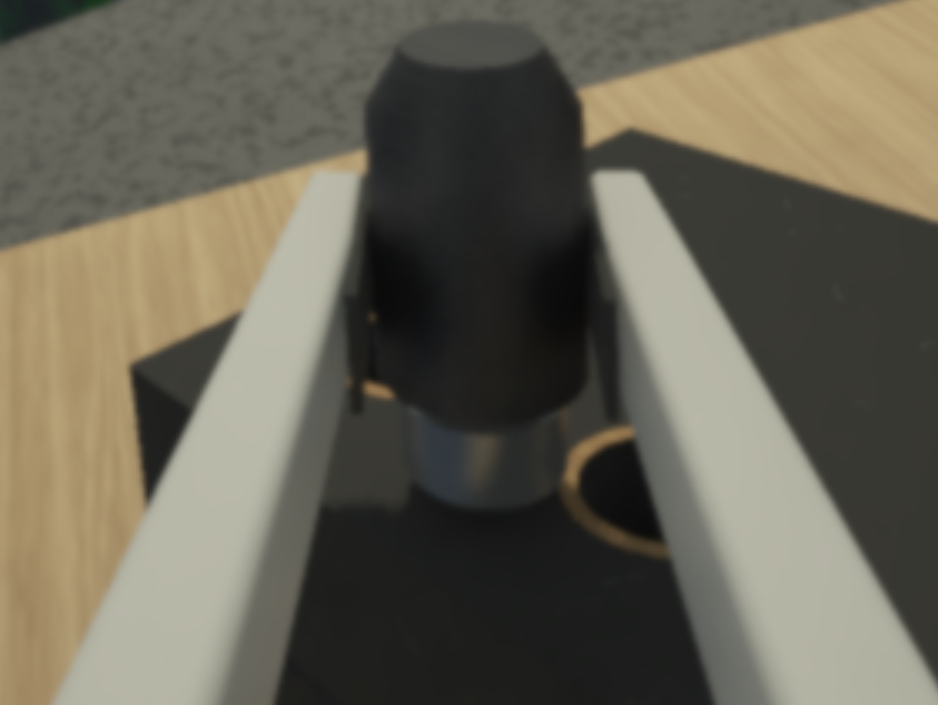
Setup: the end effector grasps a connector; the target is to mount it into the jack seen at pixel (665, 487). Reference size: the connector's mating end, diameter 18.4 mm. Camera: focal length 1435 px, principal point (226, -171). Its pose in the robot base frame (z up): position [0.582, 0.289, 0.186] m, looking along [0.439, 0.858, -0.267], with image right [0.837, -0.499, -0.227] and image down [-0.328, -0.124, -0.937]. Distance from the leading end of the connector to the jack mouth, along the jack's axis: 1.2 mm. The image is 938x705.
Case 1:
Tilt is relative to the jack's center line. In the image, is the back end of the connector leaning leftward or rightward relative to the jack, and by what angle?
Rightward, 2°

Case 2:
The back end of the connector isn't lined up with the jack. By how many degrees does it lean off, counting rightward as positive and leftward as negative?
+2°

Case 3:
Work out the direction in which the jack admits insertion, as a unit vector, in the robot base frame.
[-0.16, -0.02, -0.99]

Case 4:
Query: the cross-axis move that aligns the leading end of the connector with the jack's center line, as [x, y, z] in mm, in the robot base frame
[15.2, -12.1, -2.3]

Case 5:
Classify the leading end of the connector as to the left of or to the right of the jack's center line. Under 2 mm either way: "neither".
Left

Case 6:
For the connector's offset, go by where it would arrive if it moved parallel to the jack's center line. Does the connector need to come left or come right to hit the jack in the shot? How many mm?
Right, 20 mm

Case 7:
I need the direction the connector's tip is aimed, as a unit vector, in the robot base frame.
[-0.19, 0.00, -0.98]

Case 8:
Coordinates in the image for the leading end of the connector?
(485, 477)

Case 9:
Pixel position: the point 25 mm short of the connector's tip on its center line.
(478, 271)

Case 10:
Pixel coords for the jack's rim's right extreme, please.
(755, 490)

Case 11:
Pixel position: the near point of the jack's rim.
(674, 545)

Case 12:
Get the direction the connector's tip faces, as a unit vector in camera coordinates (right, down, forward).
[0.06, 0.98, 0.18]

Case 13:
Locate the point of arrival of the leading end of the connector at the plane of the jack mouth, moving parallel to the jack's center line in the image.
(485, 487)
